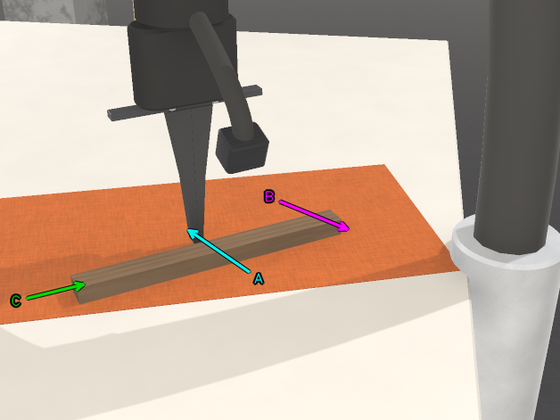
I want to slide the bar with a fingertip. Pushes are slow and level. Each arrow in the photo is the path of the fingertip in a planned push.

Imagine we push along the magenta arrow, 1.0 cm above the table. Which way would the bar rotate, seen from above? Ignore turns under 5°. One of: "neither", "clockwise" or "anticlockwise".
clockwise
